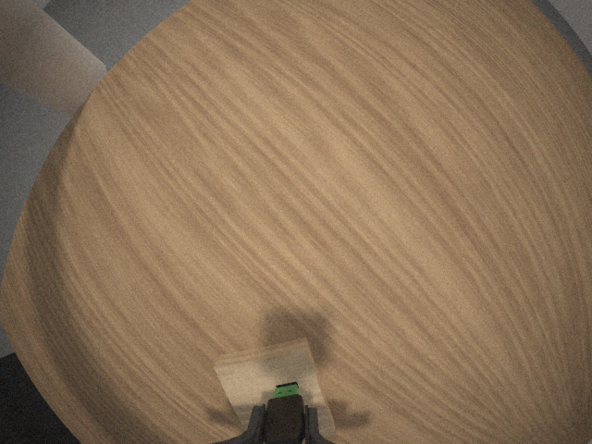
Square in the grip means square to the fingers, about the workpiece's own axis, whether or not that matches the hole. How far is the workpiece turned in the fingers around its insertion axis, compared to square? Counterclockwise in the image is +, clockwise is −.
15°
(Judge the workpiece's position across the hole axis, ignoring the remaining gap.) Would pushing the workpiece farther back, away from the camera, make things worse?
No
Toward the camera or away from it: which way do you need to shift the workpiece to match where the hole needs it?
Away
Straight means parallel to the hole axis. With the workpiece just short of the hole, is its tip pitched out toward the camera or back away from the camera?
Back away from the camera
